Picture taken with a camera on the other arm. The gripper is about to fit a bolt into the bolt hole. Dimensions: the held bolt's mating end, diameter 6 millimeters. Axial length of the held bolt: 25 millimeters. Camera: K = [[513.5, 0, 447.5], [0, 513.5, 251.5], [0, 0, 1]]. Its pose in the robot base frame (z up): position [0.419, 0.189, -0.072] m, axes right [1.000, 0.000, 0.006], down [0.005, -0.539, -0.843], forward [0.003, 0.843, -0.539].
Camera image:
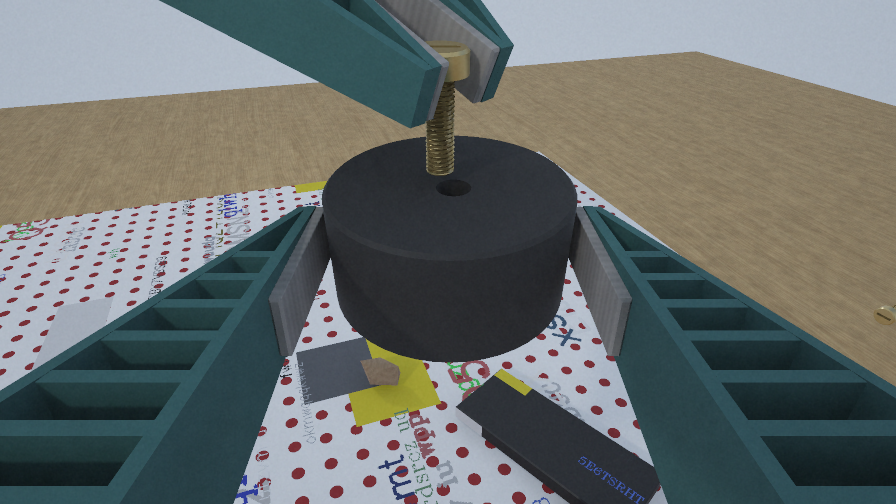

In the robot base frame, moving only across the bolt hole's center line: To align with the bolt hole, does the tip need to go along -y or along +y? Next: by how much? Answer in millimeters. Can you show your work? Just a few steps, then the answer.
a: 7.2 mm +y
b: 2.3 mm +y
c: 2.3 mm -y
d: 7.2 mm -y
Move right ≈ 2.8 mm, along [1.00, 0.00, 0.01]
Move to the far side ≈ -2.3 mm, along [0.00, 1.00, 0.05]
y: 2.8 × 0.0 + -2.3 × 1.0 = -2.3 mm
So: c
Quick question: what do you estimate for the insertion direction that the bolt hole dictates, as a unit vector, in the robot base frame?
[0.01, 0.05, -1.00]
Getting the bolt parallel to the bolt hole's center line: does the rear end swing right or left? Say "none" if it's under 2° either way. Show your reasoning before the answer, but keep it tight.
Tip at (440, 170)
20 mm back along its center line: (439, 74)
If it were straight, that would be at (439, 74)
The difference has a component of 0.6 px right
At about 5.26 px/mm, that's 0.6 / 5.26 = 0.1 mm
Its rear end leans asin(0.1 / 20) = 0° that way
So: none
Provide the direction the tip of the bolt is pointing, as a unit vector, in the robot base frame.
[0.00, 0.03, -1.00]
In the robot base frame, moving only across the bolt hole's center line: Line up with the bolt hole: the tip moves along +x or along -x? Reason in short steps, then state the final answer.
Move right ≈ 2.8 mm, along [1.00, 0.00, 0.01]
Move to the far side ≈ -2.3 mm, along [0.00, 1.00, 0.05]
x: 2.8 × 1.0 + -2.3 × 0.0 = 2.8 mm
So: +x
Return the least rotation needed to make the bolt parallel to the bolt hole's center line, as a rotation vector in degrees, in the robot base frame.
[1, 0, 0]
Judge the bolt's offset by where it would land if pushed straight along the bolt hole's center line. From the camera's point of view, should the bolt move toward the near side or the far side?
Toward the near side.
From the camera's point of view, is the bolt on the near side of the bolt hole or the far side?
The far side.
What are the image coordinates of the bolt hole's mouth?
(453, 187)
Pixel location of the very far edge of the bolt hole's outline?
(453, 179)
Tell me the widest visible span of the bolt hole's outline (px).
35 px
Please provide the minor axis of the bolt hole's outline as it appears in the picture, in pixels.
17 px
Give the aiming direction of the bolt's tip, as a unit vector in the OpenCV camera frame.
[-0.01, 0.83, 0.56]
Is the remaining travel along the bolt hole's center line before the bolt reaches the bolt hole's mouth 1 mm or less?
no
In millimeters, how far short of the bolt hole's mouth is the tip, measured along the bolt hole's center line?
2.9 mm
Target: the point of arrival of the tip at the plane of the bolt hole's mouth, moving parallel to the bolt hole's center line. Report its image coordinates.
(440, 182)
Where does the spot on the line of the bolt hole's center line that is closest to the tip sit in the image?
(453, 175)
